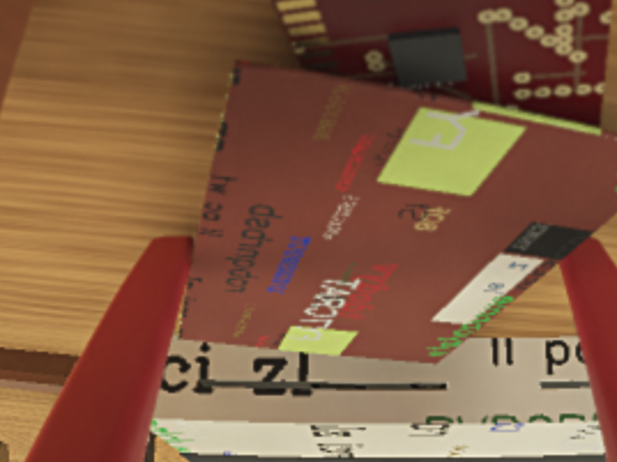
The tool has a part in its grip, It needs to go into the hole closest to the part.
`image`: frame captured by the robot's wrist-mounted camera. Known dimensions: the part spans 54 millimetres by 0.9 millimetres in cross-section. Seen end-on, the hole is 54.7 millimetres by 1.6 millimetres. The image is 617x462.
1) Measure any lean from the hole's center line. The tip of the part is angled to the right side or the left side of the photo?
It is angled to the left side.
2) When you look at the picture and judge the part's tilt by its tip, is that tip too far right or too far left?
The tip is too far left.
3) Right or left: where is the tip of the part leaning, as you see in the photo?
left
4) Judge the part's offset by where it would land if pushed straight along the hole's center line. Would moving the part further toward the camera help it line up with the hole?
Yes
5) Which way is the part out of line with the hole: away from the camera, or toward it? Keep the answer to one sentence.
It is out of line away from the camera.
